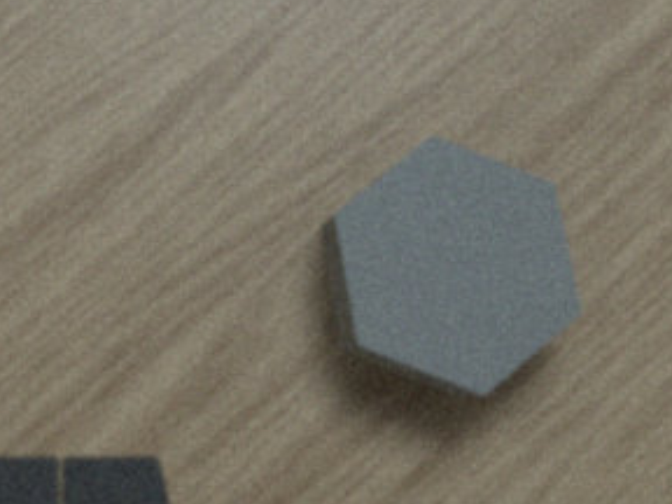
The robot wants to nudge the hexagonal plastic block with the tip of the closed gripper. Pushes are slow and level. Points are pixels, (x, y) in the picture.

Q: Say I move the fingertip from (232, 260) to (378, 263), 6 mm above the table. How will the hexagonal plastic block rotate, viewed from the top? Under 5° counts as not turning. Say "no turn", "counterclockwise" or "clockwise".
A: no turn
